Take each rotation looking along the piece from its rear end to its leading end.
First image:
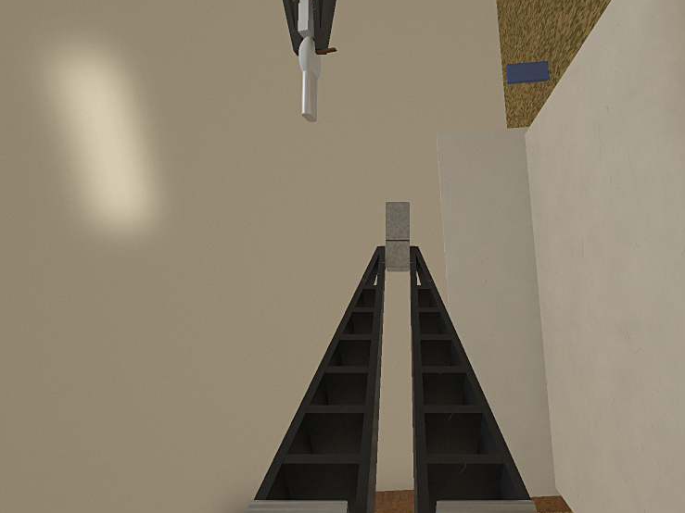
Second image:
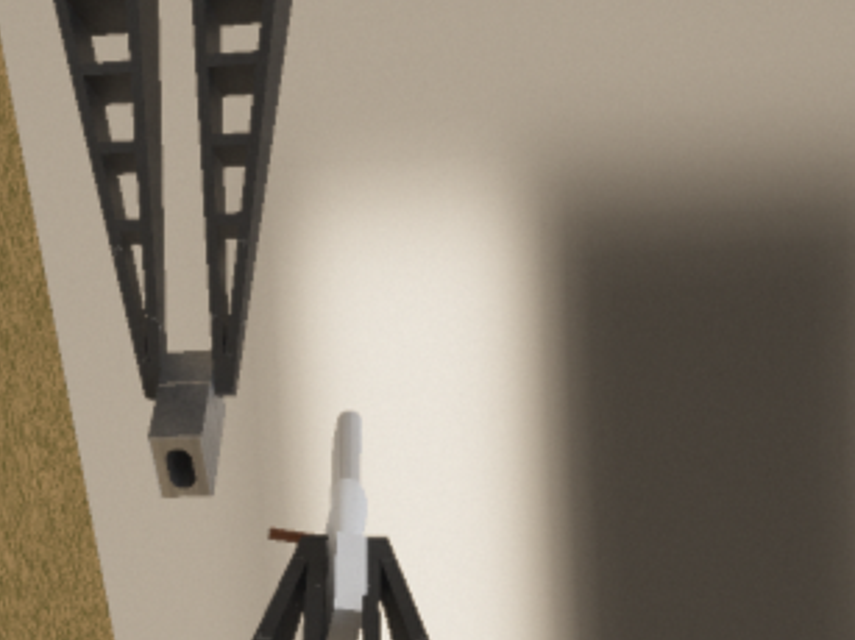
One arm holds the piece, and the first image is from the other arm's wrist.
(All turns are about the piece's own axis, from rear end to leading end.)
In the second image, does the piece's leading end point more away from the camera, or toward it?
away

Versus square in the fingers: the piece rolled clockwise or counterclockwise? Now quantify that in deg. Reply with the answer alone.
clockwise, 10°
